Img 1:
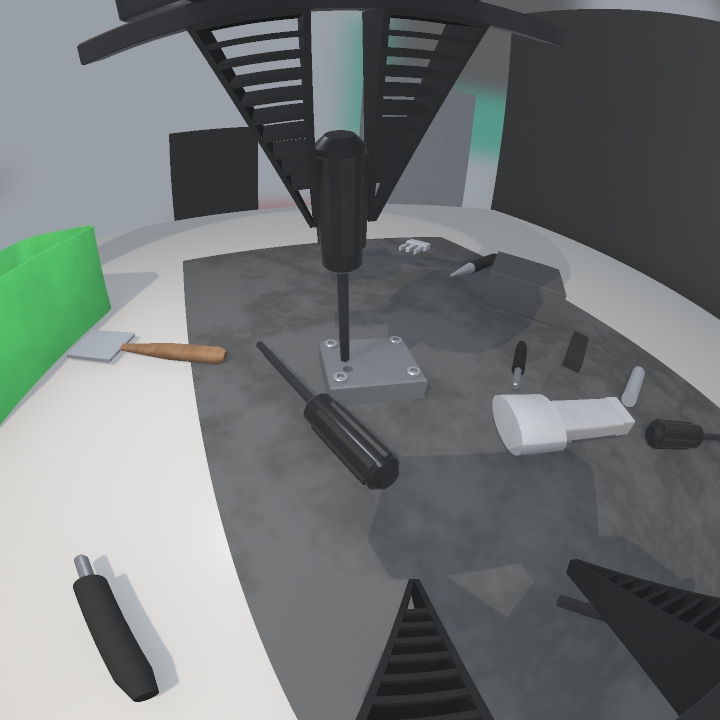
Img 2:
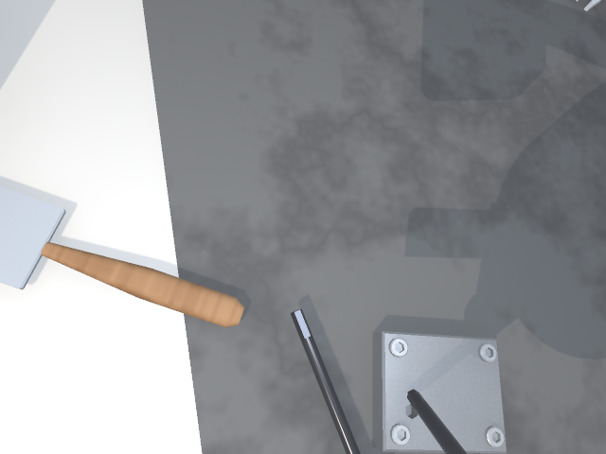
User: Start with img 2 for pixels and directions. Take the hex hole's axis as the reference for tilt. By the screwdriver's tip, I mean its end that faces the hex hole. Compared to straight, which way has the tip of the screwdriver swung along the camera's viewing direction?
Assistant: Away from the camera
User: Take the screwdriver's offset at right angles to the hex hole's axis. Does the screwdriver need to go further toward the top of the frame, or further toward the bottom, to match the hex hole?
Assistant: Further toward the bottom
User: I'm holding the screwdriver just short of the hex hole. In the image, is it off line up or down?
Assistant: up
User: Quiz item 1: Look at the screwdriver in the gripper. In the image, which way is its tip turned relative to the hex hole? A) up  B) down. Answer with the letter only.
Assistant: A
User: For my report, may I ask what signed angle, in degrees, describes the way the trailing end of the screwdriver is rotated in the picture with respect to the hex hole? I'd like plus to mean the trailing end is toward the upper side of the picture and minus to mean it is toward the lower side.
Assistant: -20°
